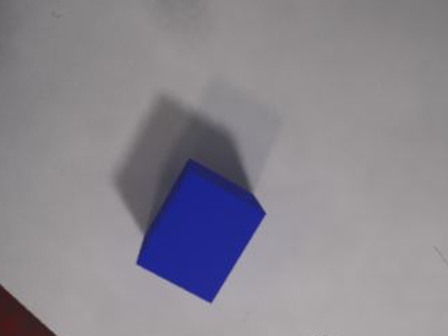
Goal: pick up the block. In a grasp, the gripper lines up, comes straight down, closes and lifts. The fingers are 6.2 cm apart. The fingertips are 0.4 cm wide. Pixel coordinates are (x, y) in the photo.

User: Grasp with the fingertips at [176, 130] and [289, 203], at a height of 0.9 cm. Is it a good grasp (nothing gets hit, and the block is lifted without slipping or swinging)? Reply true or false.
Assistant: false
